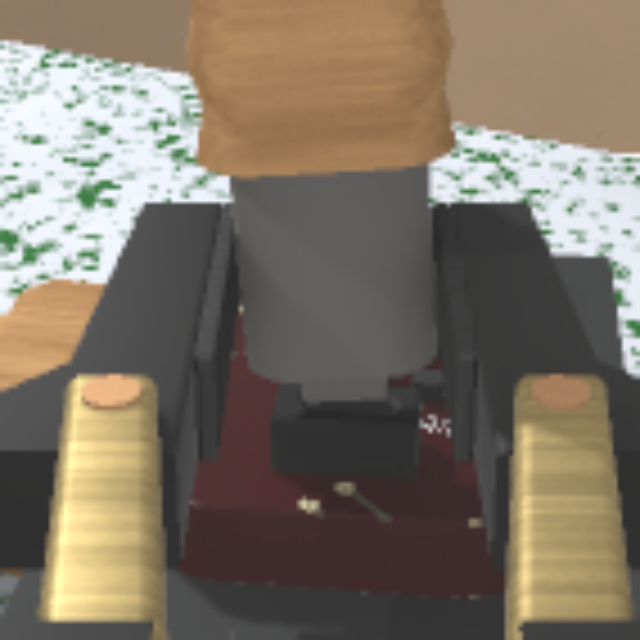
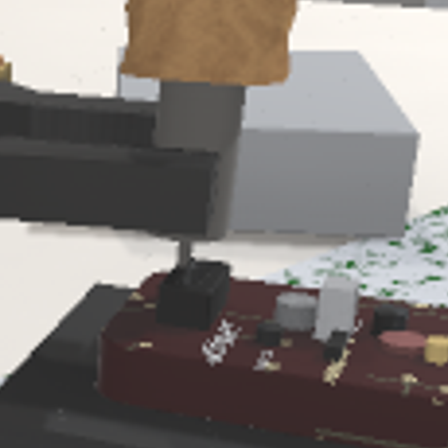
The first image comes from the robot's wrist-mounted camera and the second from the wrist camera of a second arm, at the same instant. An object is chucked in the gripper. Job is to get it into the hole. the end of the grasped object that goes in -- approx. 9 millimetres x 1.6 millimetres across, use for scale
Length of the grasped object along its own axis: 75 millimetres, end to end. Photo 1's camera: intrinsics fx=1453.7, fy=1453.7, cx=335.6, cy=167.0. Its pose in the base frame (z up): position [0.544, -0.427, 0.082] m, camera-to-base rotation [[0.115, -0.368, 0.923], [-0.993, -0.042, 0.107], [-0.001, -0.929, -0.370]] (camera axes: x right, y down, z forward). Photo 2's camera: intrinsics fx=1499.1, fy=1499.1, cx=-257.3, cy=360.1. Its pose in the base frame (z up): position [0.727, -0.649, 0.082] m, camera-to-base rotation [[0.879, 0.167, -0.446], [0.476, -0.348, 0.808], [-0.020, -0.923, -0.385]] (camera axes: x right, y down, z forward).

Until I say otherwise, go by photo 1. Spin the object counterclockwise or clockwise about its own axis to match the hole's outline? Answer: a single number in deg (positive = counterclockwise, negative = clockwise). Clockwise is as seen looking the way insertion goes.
-6.6

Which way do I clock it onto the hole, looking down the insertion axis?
Clockwise

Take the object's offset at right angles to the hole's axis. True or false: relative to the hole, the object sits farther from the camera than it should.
False

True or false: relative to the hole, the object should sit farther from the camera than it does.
True

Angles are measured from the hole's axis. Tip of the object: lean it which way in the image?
Left
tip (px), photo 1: [345, 397]
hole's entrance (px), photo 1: [347, 402]
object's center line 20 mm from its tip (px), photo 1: [333, 225]
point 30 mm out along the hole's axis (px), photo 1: [347, 144]
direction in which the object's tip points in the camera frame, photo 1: [0.06, 0.93, 0.36]
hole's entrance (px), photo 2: [195, 273]
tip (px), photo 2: [183, 260]
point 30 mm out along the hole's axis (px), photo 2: [214, 89]
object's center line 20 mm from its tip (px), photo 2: [197, 138]
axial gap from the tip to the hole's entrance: 0.002 m
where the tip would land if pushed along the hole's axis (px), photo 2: [182, 271]
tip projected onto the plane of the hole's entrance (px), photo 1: [345, 412]
